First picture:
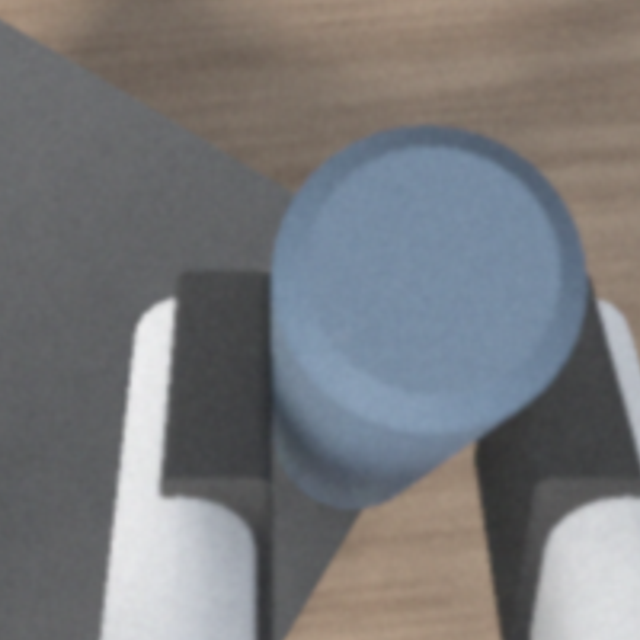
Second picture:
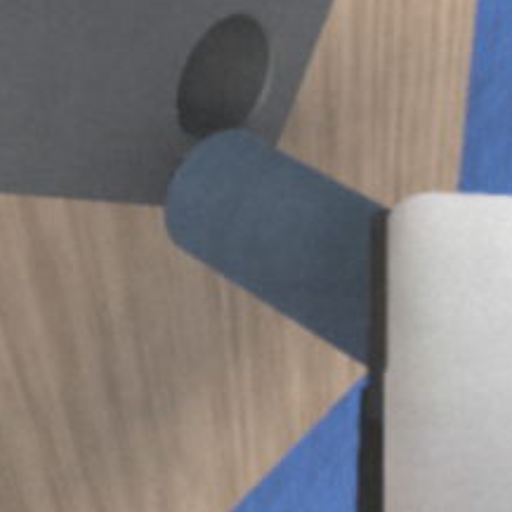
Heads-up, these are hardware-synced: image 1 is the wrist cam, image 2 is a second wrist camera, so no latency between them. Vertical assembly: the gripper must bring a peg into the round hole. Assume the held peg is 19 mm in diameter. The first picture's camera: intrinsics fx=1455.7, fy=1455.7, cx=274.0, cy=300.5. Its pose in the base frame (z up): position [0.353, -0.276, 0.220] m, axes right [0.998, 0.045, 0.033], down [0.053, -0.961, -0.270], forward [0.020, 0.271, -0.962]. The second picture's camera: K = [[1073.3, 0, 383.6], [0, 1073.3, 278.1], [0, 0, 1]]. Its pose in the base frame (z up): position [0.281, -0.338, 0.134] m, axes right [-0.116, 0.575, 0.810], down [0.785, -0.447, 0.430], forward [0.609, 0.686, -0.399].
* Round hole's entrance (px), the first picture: x=274, y=346
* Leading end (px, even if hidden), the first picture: x=352, y=430
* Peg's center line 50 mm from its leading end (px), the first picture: x=382, y=370
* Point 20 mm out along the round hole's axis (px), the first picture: x=280, y=303
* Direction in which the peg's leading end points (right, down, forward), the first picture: [0.00, 0.19, 0.98]
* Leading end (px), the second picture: x=206, y=186
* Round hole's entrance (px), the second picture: x=227, y=82
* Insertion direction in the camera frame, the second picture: [-0.81, -0.43, 0.40]
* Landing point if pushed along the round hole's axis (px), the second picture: x=171, y=168
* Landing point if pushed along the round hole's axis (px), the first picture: x=347, y=440
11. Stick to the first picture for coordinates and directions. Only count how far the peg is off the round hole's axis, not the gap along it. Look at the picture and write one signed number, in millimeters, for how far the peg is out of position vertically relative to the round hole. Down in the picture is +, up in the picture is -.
+12 mm
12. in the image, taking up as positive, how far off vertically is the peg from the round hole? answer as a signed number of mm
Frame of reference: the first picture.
-12 mm
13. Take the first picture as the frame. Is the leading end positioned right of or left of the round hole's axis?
Right
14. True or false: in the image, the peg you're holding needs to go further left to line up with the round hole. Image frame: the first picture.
True
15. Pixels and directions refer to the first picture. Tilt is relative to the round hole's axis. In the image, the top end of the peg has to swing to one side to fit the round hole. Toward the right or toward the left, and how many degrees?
Toward the right, 1.9°
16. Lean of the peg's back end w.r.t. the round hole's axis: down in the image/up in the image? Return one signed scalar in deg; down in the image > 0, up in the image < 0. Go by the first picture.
4.6
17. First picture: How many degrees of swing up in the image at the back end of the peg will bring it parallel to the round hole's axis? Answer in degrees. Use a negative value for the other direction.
4.6
